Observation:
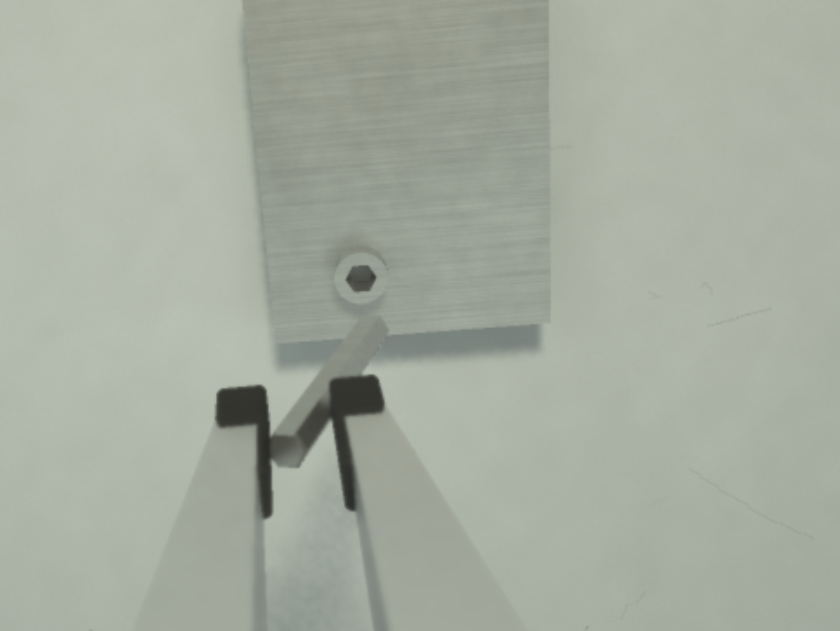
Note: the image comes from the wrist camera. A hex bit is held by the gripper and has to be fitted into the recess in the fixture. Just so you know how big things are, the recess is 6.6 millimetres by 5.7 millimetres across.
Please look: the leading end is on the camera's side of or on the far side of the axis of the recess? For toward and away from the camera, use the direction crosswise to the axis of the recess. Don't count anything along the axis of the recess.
camera's side
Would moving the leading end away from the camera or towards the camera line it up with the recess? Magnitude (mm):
4 mm away
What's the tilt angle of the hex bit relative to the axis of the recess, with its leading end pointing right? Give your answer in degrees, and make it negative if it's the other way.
+15
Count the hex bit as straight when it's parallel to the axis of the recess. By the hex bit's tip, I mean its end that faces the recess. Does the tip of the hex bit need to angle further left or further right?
Further left
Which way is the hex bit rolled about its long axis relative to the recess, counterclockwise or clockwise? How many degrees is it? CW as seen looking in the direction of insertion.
0°
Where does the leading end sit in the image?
(372, 329)
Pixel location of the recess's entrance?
(361, 278)
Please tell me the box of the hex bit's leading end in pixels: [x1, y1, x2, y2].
[356, 314, 388, 344]
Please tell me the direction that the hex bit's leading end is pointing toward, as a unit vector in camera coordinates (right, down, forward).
[0.31, -0.36, 0.88]
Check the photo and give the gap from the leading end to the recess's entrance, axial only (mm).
44
